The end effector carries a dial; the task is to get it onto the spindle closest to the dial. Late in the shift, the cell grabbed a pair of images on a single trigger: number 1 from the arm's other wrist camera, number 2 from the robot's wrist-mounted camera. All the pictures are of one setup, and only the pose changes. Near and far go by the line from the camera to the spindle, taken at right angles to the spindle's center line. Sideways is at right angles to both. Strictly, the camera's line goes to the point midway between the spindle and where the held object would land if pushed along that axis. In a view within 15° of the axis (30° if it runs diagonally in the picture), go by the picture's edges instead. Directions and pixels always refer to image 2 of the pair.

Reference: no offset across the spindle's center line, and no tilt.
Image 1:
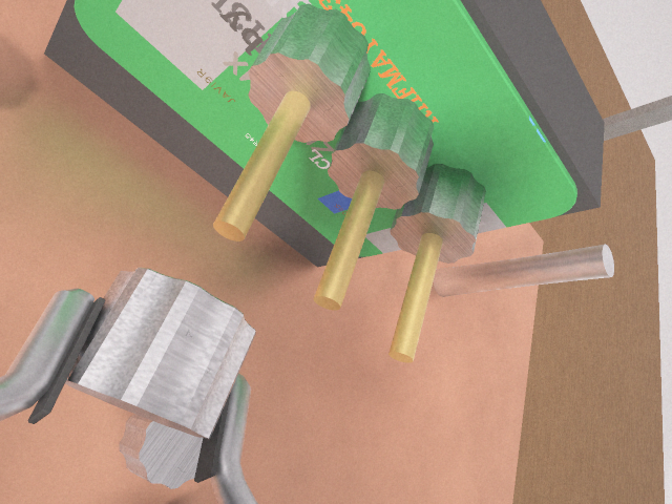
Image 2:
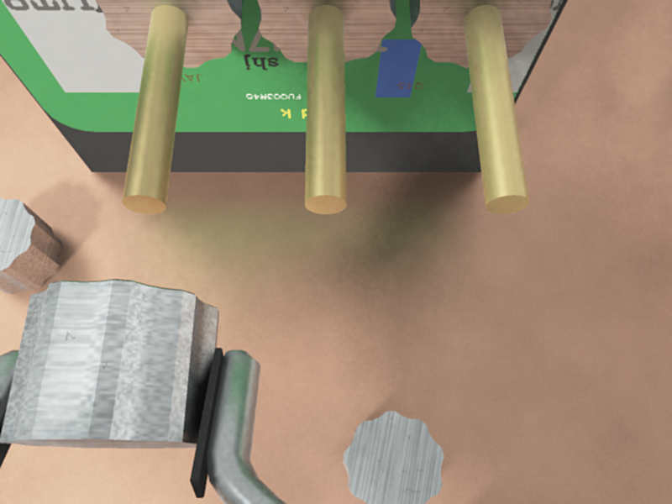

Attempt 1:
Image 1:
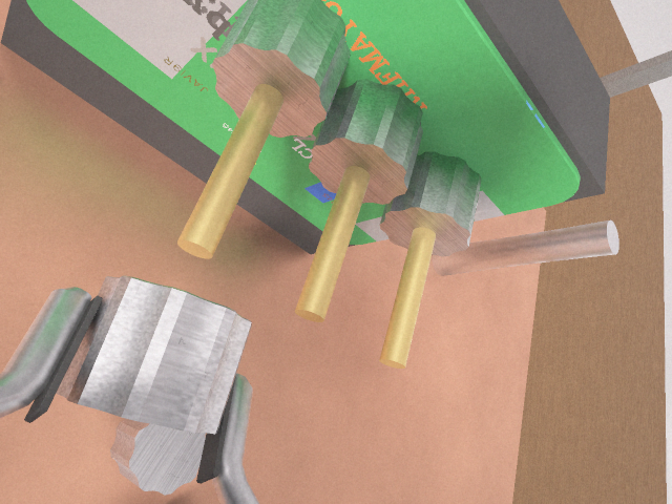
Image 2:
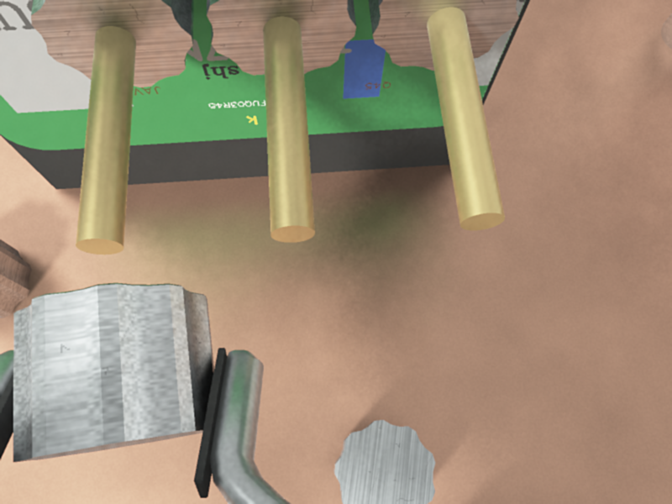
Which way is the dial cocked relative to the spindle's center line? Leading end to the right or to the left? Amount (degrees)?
left, 6°
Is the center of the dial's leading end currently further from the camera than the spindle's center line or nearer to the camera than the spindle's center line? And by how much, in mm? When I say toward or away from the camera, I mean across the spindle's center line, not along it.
0 mm
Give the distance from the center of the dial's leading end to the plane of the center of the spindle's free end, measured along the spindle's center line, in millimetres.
10 mm

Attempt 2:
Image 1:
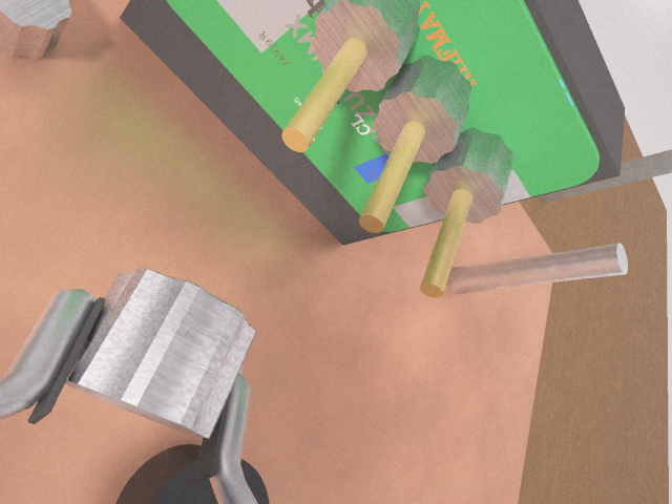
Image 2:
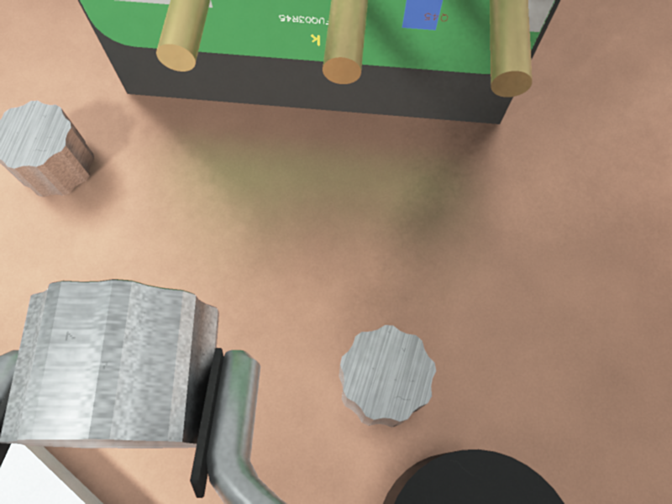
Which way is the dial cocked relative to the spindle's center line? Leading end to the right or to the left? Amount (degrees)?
left, 5°
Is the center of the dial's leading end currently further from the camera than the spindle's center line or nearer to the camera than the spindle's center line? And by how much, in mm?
further, 2 mm
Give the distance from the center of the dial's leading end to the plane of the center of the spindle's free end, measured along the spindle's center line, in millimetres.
49 mm

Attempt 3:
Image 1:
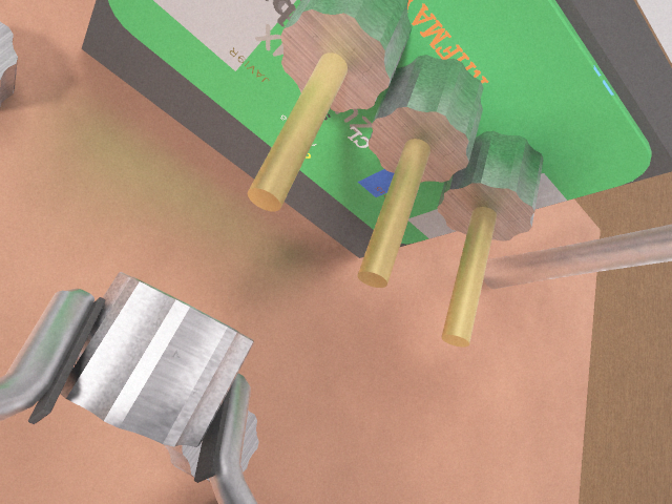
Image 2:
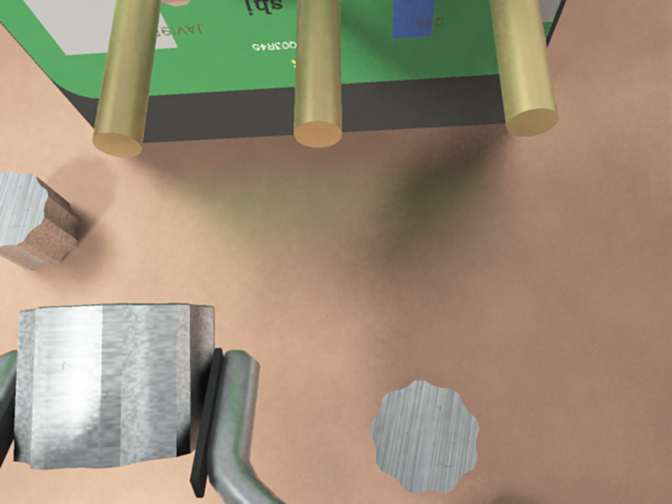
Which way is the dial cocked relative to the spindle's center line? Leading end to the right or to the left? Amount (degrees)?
left, 7°
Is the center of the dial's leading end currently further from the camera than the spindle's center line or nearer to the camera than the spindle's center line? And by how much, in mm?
further, 9 mm
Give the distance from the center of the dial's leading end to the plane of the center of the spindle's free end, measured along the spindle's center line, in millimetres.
24 mm

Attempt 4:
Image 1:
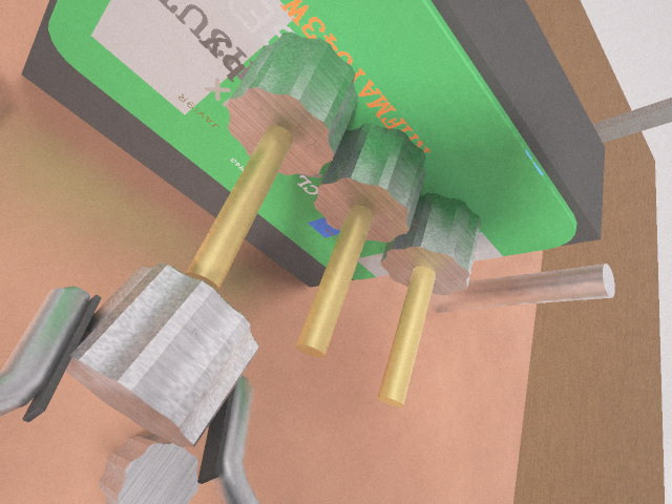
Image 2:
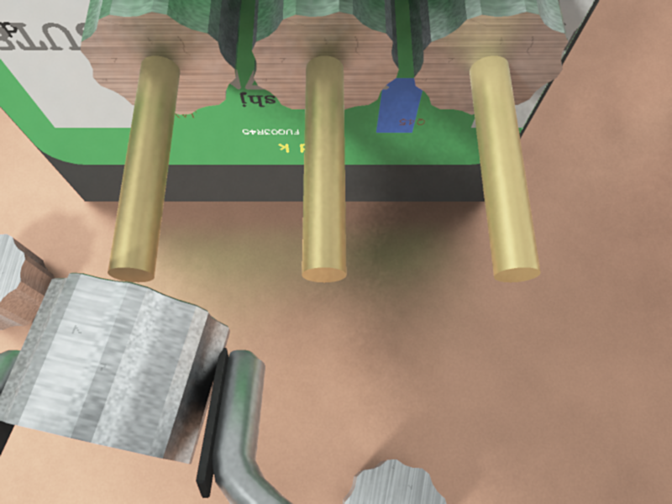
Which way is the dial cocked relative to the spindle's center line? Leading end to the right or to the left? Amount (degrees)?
right, 12°
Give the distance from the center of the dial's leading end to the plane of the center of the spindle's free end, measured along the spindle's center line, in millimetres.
5 mm

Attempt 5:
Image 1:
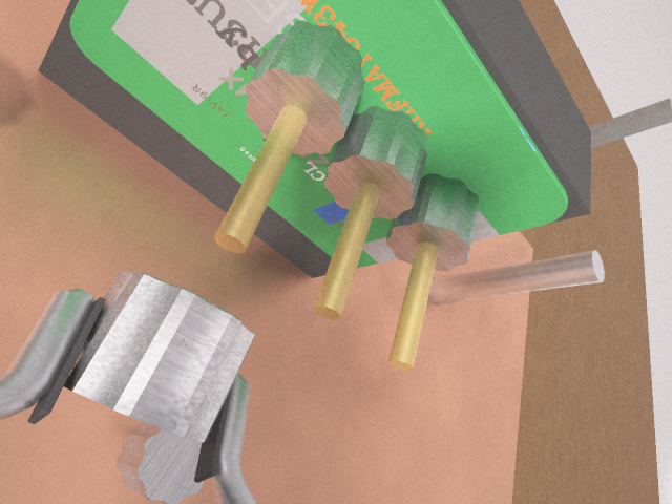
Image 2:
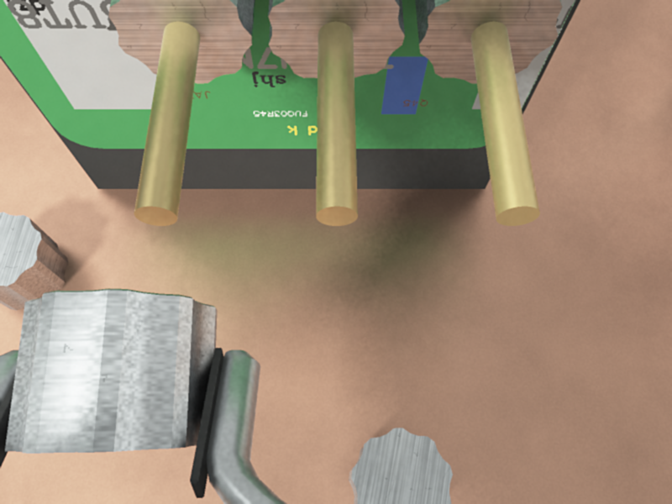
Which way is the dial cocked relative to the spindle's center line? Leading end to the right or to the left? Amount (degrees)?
left, 4°
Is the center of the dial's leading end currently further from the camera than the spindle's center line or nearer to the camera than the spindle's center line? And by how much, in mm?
0 mm
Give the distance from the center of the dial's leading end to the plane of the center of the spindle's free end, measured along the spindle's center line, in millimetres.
17 mm
